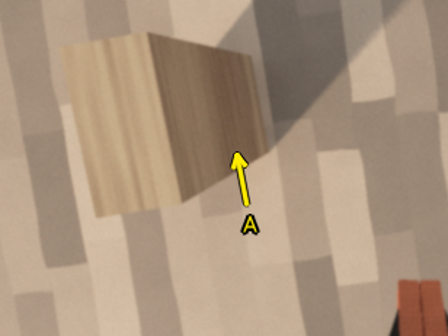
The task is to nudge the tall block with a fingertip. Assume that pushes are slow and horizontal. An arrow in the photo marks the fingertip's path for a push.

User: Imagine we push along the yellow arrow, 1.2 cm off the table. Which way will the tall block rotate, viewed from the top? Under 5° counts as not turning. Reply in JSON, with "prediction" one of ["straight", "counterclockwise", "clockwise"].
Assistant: {"prediction": "straight"}

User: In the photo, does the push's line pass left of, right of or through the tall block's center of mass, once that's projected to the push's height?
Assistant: Through it

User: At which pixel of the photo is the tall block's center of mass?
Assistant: (194, 114)

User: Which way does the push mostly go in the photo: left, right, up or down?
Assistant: up

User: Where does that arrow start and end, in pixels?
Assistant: From (246, 204) to (237, 154)
